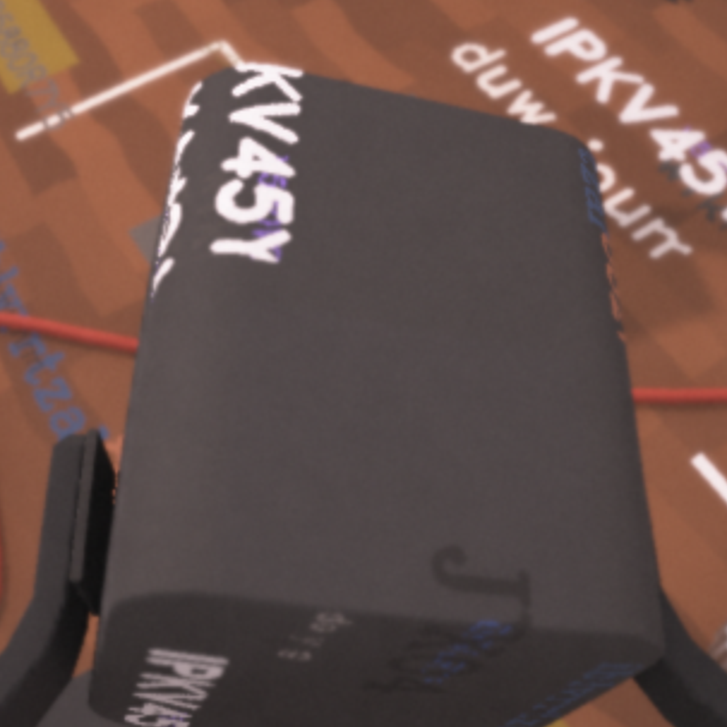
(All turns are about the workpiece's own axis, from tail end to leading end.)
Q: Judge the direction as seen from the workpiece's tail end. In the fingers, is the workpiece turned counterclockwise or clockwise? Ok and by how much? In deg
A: Clockwise, 16°
